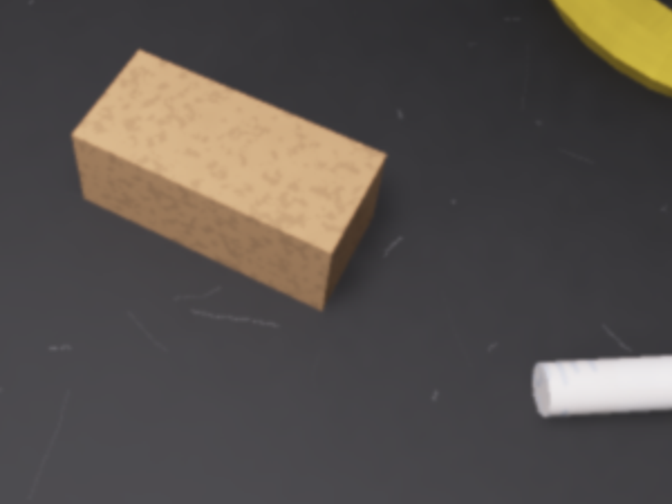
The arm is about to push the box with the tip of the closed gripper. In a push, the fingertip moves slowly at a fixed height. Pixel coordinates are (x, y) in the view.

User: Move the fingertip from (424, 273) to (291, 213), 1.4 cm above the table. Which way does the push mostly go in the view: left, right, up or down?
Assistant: left

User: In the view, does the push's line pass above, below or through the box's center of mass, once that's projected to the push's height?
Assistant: Through it

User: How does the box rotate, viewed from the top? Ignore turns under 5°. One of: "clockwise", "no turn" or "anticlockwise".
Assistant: no turn
